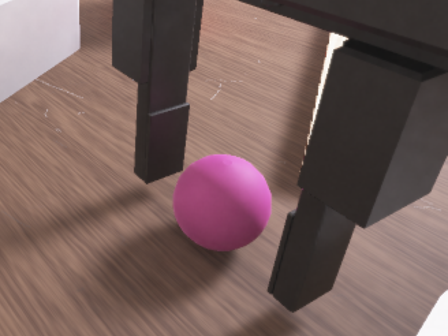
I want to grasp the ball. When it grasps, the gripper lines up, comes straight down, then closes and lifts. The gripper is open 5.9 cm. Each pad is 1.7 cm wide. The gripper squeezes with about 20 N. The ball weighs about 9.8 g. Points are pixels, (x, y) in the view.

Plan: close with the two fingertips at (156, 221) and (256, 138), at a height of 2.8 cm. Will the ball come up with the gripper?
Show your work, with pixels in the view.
Way in: clear.
The fingers overlap it by 0.4 cm from their tips.
They meet a corner or a slope.
That's too steep for friction to hold.
Answer: No
